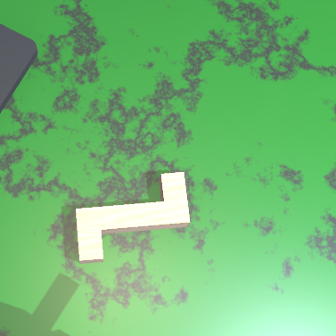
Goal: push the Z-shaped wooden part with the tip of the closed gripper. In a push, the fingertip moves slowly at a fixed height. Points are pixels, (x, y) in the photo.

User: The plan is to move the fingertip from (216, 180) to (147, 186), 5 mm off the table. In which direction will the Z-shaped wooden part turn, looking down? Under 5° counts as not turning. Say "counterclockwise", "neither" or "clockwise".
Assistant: counterclockwise

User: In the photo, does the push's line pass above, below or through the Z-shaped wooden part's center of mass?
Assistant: Above it

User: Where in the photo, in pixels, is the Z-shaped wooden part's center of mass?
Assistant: (132, 218)

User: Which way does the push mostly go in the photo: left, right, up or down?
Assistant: left
